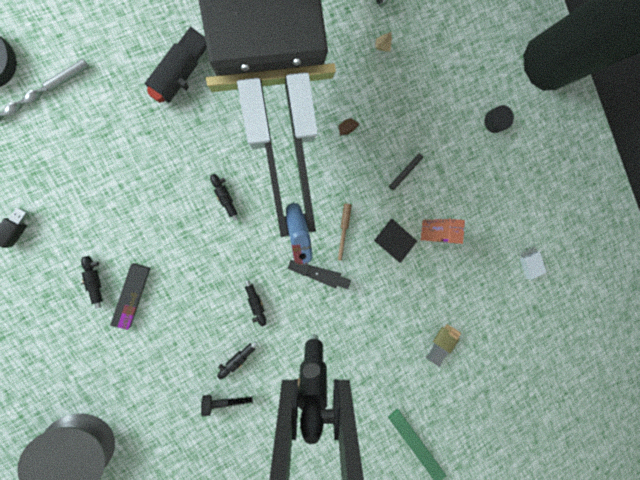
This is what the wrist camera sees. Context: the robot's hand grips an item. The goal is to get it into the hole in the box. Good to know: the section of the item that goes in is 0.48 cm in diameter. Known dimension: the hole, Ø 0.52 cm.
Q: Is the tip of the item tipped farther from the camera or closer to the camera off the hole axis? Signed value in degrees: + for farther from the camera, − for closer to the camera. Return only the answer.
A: 2
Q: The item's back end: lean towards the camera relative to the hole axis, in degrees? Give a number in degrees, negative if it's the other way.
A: 2
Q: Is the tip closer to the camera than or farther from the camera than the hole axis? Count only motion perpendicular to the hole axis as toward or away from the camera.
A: Farther
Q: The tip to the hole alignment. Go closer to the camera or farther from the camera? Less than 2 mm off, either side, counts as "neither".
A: Closer
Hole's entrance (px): (302, 256)
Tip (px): (314, 337)
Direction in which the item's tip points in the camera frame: [0.01, -0.49, 0.87]
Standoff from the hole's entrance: 64 mm
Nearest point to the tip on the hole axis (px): (318, 326)
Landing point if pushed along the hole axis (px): (299, 265)
